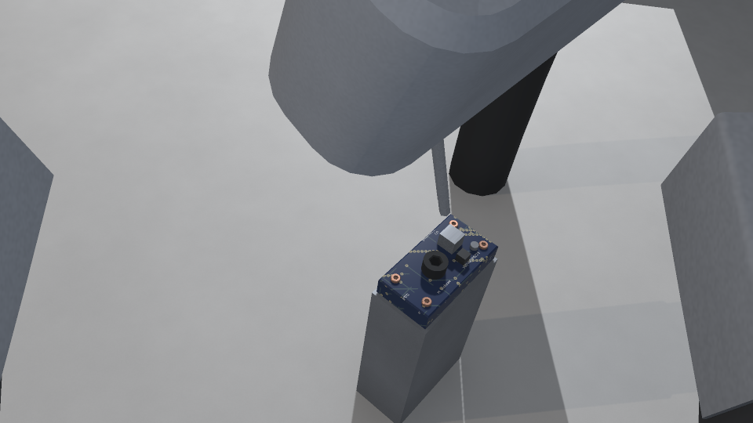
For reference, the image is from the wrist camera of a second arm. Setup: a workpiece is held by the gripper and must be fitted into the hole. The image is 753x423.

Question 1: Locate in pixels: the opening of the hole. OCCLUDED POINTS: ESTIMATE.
[435, 260]
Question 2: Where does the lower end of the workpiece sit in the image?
[444, 212]
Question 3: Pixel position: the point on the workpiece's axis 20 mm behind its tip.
[441, 183]
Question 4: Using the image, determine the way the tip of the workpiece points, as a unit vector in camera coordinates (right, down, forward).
[0.14, 0.57, 0.81]
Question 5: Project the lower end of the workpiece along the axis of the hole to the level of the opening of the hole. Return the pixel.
[430, 265]
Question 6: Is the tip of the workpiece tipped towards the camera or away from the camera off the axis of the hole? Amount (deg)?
9° away
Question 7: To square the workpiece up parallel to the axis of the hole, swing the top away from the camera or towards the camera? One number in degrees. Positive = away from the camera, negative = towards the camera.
9
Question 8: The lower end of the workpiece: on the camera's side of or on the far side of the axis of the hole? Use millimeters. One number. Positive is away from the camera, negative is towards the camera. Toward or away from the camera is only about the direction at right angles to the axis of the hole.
-3.2
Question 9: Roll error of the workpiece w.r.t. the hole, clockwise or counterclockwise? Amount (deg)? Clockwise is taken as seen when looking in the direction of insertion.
Unclear from this view: probably between 13° clockwise and 16° counterclockwise. I'd look again from closer, or from another side.
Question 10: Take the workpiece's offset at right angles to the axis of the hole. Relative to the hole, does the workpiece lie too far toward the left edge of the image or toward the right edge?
It lies too far toward the left edge.
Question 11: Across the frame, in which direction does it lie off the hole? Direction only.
left
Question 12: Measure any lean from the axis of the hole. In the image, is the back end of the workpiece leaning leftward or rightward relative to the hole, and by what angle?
Leftward, 12°
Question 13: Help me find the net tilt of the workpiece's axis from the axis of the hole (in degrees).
14
